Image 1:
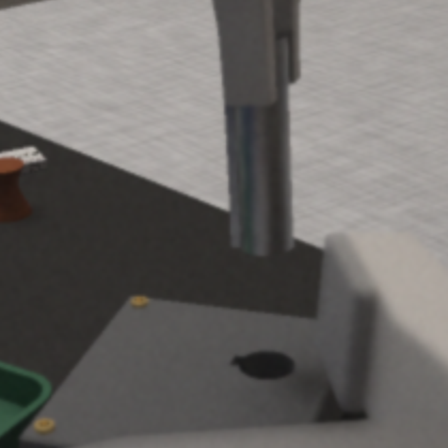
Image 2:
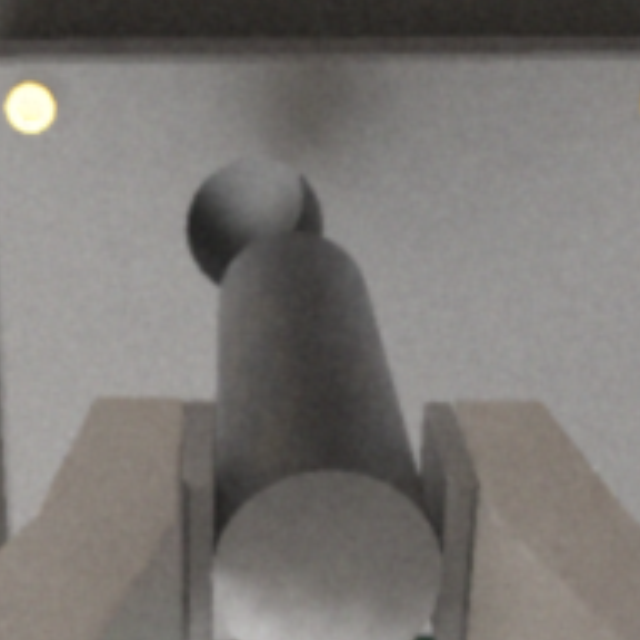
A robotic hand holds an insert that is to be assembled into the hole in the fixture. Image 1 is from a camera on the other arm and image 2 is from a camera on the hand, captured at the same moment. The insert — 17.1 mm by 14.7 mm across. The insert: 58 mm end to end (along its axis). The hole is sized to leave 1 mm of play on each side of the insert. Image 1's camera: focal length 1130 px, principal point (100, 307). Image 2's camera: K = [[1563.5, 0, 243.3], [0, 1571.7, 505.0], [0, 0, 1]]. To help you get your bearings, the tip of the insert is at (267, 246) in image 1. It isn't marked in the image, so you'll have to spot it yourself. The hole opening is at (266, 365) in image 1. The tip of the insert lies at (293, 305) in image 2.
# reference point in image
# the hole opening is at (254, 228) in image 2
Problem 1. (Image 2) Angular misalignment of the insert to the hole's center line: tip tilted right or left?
Right

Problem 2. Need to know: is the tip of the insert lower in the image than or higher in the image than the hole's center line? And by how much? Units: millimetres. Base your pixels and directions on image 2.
0.2 mm higher

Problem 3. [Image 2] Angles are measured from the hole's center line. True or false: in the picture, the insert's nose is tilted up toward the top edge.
True

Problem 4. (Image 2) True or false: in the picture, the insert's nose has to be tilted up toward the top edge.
False
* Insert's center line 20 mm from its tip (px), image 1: (264, 177)
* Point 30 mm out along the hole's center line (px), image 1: (266, 274)
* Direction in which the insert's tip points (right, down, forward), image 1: [0.09, 0.92, 0.38]
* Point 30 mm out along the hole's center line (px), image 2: (282, 286)
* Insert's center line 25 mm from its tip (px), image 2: (304, 396)
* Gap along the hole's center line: 38.8 mm
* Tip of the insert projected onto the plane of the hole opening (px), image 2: (255, 227)
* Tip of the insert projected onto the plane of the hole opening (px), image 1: (267, 365)
